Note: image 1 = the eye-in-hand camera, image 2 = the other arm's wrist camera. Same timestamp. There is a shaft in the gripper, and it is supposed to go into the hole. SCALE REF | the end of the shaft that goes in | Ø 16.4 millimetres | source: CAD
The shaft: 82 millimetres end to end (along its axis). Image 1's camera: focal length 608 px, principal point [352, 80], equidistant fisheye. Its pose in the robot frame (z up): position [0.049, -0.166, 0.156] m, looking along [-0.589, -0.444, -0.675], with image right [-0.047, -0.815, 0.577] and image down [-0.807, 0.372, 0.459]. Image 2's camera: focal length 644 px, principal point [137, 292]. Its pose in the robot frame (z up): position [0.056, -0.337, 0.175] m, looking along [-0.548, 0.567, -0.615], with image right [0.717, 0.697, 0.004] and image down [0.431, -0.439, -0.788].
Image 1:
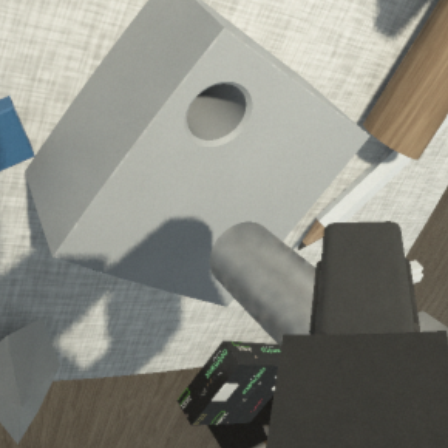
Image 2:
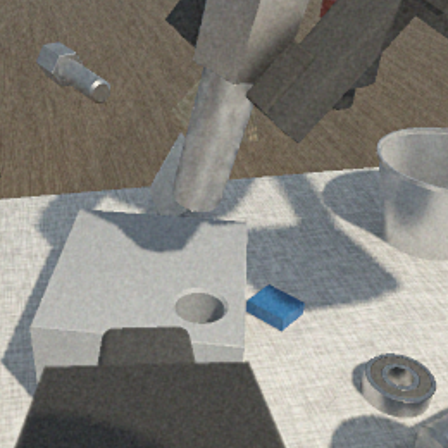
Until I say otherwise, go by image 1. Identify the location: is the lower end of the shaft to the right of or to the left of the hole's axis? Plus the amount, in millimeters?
Left, 16.3 mm

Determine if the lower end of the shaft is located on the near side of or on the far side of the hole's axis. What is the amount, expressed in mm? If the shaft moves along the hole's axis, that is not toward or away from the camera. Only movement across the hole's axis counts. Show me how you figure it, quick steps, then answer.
Image 1: tip at [238, 251], hole at [219, 115]
Image 2: tip at [195, 198], hole at [200, 305]
Let g be the gap along the axis, d the offset away from image 1's camera, and s the offset to the right in image 1
s ≈ -16.3 mm
In image 1 it looks 26.4 mm out along the axis: 0.65 g + 0.75 d + 0.06 s = 26.4
In image 2 it looks -4.4 mm across the axis (right is positive): -0.94 d - 0.35 s = -4.4
Solving: g = 29.7 mm, d = 10.8 mm
Answer: Far side, 10.8 mm

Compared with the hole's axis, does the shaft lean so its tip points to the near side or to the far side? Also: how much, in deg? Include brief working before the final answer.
If it were straight, the shaft would be seen about 52° from end-on
It's seen about 38° from end-on
Its back end leans 52 - 38 = 14° to the near side, so its tip points to the far side
Answer: Far side, 14 degrees

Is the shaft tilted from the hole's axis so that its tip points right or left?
Left
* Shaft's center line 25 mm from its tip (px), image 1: [295, 303]
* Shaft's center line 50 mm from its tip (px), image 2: [235, 63]
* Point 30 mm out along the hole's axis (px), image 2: [206, 228]
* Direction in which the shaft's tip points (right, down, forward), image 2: [-0.15, 0.62, 0.77]
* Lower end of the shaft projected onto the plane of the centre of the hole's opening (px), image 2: [190, 270]
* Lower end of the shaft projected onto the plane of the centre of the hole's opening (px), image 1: [187, 177]

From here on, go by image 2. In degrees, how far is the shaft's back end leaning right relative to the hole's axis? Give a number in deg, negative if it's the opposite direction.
10

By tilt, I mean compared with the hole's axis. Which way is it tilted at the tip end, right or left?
left
